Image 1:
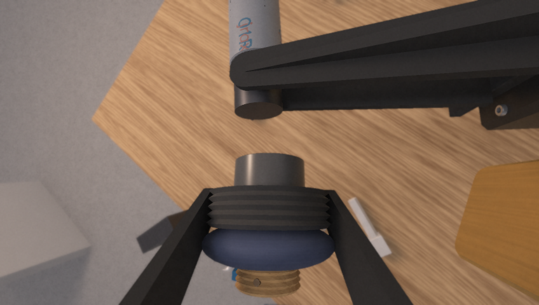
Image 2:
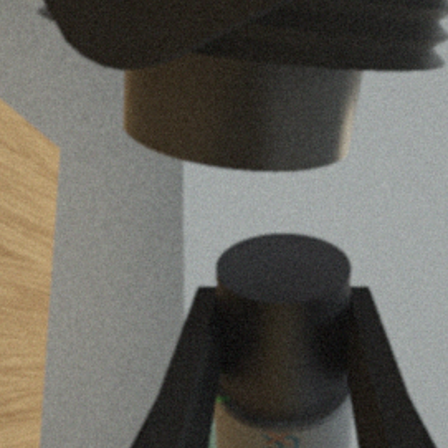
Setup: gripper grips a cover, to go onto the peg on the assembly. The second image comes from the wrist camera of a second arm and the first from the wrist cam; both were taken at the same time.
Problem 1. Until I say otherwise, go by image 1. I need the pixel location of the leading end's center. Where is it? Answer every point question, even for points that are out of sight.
[269, 162]
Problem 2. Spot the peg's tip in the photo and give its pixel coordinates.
[258, 111]
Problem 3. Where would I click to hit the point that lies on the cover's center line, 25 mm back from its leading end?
[268, 214]
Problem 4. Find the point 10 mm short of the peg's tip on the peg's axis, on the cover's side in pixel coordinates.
[259, 131]
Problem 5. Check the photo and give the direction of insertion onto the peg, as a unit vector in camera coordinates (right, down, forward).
[-0.05, -0.98, 0.19]
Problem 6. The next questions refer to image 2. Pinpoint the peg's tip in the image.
[283, 264]
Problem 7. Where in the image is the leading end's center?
[238, 133]
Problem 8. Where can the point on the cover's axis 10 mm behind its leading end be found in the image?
[245, 68]
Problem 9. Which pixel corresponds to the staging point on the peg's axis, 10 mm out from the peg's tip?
[283, 213]
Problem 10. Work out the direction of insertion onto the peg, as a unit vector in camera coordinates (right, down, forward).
[0.00, 0.91, 0.41]
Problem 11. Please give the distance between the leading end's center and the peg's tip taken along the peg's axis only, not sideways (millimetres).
24.8
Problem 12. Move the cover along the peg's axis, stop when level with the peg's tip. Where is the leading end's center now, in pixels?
[243, 270]
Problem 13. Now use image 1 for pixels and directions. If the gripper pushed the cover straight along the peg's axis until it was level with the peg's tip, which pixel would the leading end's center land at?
[267, 115]
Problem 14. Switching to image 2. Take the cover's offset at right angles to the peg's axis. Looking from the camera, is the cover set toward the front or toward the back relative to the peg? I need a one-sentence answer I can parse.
It is set toward the front.
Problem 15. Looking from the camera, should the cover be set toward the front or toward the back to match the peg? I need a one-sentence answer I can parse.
It should be set toward the back.
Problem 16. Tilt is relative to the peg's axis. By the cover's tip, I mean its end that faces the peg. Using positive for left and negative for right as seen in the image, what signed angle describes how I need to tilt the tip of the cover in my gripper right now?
-8°
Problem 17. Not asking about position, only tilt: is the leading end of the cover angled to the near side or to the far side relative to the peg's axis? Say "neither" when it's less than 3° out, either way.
neither
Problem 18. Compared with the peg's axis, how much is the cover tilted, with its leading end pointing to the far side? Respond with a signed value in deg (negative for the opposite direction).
-1
